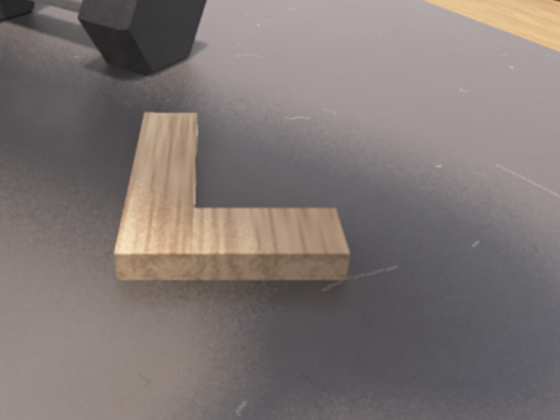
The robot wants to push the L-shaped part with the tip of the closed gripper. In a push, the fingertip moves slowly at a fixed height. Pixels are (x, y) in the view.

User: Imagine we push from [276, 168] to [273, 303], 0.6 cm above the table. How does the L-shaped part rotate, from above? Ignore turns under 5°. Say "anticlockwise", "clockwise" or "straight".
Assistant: clockwise

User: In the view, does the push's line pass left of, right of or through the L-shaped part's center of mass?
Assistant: Right of it

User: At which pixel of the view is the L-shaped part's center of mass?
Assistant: [195, 200]
